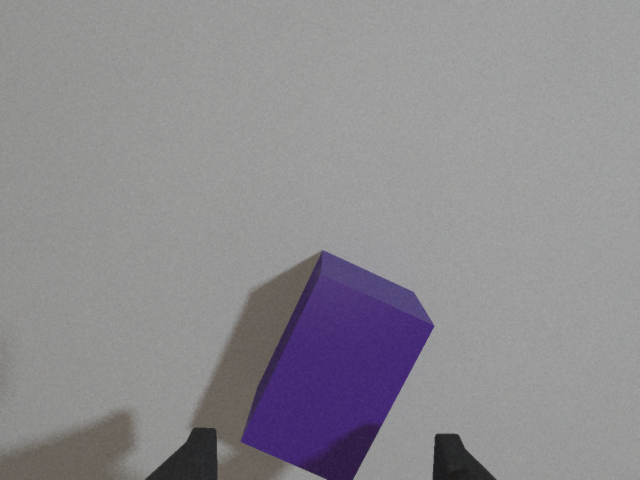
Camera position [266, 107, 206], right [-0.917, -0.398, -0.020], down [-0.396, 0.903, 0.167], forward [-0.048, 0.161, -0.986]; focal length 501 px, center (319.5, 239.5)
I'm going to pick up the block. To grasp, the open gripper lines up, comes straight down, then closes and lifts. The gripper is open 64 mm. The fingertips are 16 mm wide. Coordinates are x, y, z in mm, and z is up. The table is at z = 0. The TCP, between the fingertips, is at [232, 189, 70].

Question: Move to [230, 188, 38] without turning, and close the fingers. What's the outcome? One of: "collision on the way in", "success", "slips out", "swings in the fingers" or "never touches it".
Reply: success

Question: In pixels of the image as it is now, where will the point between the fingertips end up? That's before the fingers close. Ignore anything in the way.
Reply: [331, 406]

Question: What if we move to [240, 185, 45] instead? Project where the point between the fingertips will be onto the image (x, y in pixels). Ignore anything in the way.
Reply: [307, 398]

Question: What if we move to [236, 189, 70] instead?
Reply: [313, 453]

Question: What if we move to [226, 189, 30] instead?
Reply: [340, 401]

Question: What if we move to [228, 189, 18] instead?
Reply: [335, 384]

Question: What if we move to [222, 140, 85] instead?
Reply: [440, 350]

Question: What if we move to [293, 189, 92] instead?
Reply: [97, 420]

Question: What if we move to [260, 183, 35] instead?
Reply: [261, 359]
